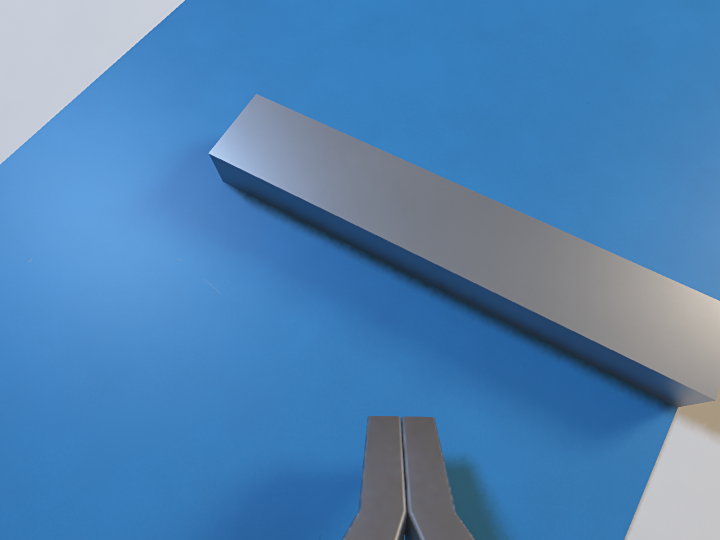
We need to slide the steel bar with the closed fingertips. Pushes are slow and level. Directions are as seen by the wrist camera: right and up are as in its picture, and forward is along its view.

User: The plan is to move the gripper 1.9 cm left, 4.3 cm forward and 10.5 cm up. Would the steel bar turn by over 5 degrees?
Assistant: Yes.
